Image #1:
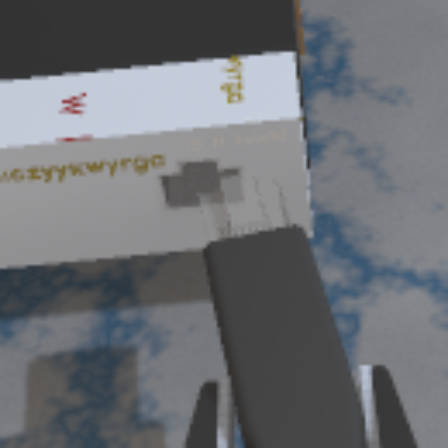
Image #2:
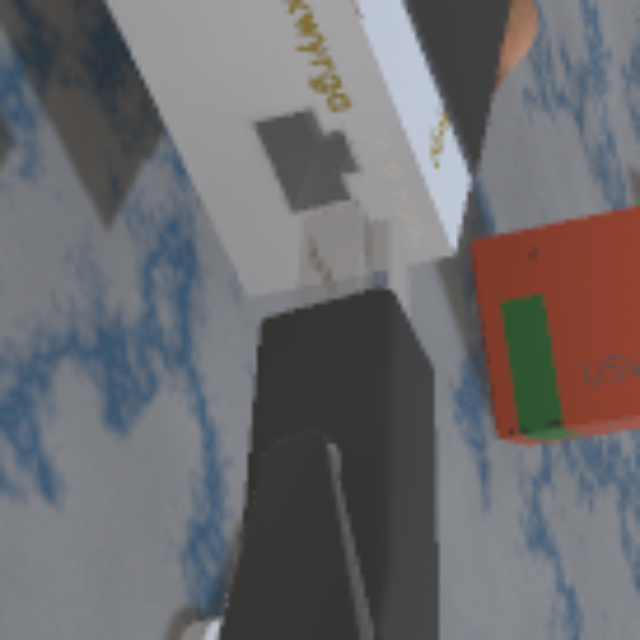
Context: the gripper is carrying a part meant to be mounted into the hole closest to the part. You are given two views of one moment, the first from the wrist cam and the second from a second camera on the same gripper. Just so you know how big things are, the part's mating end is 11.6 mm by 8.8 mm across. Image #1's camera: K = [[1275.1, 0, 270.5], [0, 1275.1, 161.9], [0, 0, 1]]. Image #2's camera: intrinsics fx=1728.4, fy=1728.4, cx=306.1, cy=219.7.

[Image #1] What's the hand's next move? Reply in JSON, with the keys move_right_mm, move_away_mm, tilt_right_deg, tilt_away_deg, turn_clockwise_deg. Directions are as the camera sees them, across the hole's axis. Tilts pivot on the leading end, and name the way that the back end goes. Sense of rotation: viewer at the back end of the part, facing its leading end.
{"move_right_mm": -5.7, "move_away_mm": 5.9, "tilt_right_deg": -8, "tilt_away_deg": 7, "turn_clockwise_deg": 0}
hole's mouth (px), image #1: (203, 188)
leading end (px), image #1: (240, 203)
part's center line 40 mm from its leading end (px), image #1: (294, 402)
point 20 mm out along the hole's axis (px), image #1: (202, 285)
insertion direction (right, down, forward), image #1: [-0.04, -0.68, 0.74]
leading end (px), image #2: (351, 246)
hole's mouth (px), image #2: (302, 161)
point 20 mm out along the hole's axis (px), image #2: (265, 266)
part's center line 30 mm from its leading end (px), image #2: (344, 459)
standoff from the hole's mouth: 9.5 mm
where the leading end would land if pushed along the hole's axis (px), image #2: (365, 197)
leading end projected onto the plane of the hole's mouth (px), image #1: (239, 160)
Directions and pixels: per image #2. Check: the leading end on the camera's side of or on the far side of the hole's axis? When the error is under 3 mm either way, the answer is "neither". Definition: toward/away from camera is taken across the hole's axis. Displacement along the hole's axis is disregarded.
neither
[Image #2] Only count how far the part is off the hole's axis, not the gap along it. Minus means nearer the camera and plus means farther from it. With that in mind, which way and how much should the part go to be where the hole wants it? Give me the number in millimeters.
-2.1 mm
